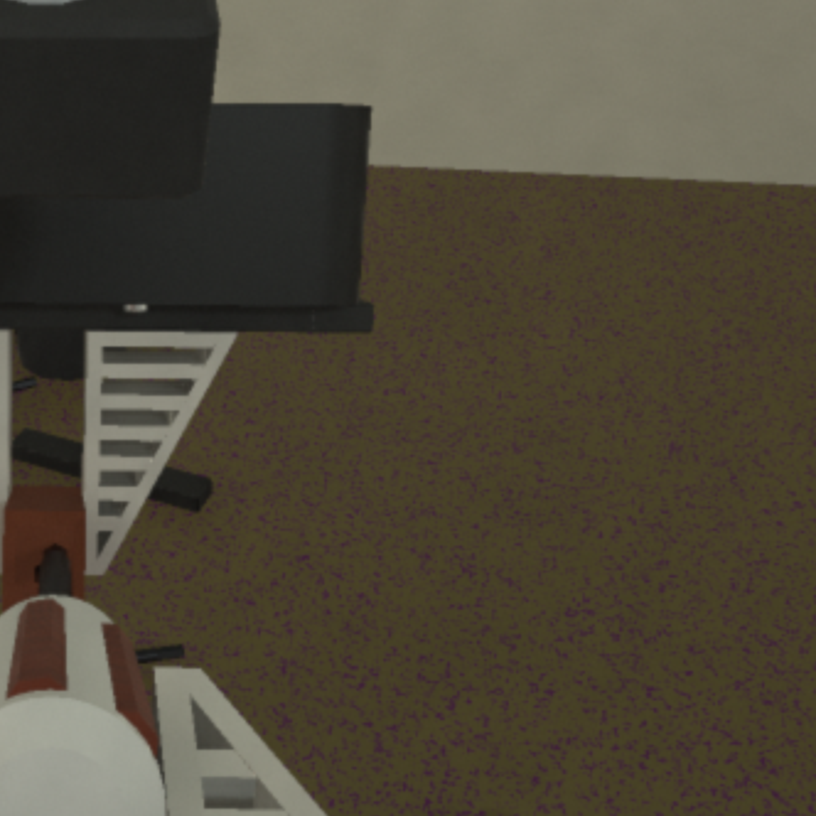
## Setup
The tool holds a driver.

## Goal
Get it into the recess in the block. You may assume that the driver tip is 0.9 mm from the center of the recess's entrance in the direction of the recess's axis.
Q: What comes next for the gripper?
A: Shift the driver 2 mm left and 3 mm down in the image. Then push it straight in.
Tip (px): (55, 556)
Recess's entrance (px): (47, 574)
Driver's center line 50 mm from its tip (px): (54, 609)
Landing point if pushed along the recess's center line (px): (55, 556)
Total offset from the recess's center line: 4 mm
